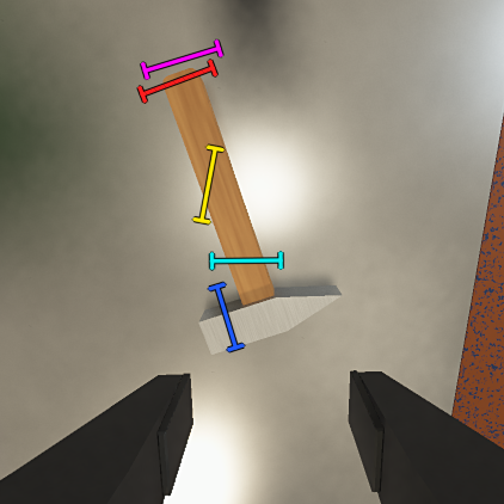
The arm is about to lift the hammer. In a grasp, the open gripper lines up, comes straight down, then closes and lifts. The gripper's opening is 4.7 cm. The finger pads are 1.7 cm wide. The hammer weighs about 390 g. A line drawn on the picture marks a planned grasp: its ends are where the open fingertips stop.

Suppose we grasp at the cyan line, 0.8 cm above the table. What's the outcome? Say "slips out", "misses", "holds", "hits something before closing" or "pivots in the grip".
holds
